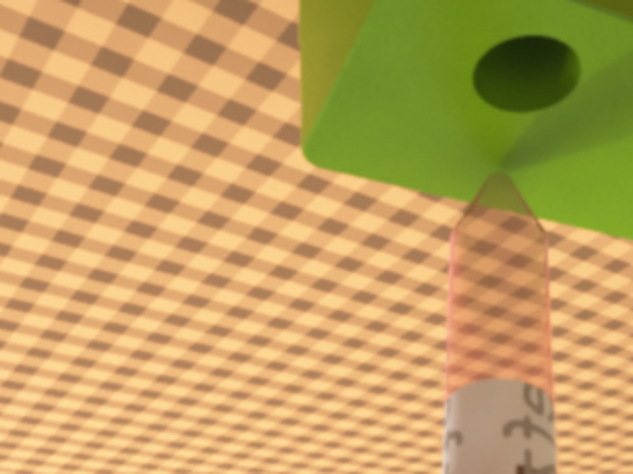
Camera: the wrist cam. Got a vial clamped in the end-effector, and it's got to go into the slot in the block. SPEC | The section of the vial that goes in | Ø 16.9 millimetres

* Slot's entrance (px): x=527, y=75
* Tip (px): x=498, y=180
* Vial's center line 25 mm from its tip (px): x=499, y=285
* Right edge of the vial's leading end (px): x=510, y=179
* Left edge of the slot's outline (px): x=473, y=82
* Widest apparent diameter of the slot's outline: 109 px
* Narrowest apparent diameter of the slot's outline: 76 px
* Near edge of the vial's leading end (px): x=497, y=172
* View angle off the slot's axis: 49°
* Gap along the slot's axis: 2.3 mm
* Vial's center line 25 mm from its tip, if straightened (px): x=512, y=300
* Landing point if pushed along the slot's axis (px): x=497, y=170
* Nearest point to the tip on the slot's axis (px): x=528, y=86
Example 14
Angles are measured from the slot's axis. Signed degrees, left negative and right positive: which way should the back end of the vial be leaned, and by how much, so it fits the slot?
+4°
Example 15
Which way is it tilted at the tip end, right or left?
right
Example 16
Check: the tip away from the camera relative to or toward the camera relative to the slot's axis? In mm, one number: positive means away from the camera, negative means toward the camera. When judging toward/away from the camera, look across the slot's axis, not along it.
+23.6
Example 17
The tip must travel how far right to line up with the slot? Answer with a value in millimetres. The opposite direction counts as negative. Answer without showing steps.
+6.9
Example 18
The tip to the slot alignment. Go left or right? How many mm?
6.9 mm right
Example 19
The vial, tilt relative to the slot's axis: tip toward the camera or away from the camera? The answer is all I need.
Away
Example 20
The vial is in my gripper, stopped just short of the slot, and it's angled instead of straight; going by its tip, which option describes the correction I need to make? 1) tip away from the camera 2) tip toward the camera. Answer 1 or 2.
2
